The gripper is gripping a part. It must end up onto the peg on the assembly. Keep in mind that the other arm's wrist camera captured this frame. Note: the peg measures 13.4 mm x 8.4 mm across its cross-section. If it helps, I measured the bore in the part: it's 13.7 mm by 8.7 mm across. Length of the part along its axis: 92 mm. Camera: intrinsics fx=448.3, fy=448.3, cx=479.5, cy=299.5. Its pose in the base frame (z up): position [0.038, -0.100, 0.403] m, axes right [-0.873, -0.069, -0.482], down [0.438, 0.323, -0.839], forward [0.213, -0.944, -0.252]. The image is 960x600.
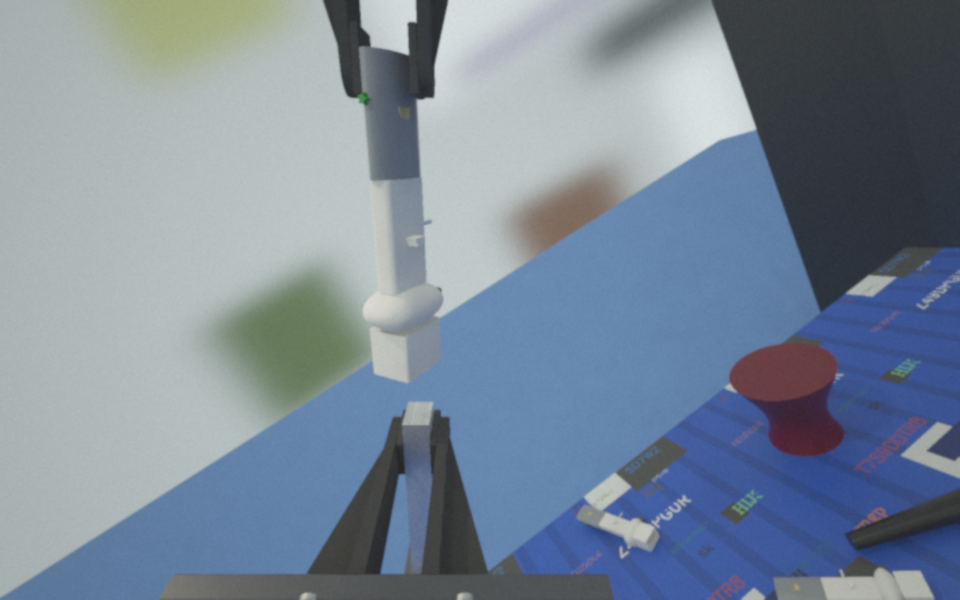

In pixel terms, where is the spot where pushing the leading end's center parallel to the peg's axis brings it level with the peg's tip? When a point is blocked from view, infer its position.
(410, 402)
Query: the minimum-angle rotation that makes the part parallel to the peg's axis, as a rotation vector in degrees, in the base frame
[0, 0, 0]
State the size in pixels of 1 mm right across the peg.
3.1
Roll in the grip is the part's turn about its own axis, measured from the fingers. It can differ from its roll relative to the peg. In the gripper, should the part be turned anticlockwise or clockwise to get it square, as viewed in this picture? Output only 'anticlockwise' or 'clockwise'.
anticlockwise
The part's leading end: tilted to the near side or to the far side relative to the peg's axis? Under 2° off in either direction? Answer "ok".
ok
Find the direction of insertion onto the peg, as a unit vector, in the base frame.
[0.48, 0.00, -0.88]
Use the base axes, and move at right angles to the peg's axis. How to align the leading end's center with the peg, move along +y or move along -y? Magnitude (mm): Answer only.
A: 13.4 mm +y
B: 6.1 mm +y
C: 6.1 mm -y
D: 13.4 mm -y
B
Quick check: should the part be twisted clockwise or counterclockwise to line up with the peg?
counterclockwise
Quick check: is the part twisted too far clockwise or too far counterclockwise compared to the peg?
clockwise
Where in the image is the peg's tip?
(418, 413)
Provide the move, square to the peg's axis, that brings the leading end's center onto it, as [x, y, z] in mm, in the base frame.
[-3.3, 6.1, -1.8]
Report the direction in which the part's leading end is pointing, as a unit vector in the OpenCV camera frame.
[0.01, 0.95, 0.32]
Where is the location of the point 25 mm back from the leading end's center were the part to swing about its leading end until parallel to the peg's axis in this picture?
(404, 294)
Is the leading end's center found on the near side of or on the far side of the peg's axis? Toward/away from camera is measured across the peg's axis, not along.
Far side
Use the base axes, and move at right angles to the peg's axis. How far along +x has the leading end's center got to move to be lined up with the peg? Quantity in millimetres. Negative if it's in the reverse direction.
-3.3
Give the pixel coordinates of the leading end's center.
(408, 366)
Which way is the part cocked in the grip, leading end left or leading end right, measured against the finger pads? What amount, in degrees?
1° right
